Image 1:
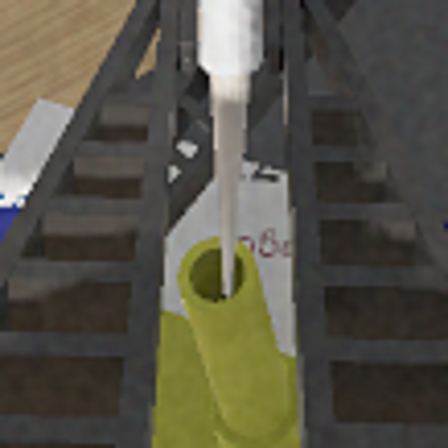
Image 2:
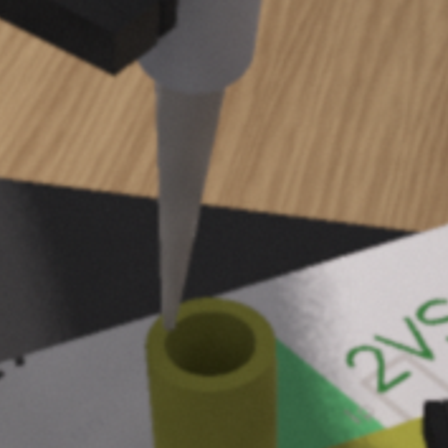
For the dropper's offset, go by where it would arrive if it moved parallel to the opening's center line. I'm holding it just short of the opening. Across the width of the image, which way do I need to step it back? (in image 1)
To the left.
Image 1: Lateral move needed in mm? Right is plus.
-0.7 mm
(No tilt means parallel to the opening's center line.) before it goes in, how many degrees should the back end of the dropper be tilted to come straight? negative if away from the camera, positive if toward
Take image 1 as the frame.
+14°
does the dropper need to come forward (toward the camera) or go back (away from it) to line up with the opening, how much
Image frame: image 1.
back, 4.2 mm
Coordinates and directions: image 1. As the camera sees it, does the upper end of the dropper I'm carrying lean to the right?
Yes
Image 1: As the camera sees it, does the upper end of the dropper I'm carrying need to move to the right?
No
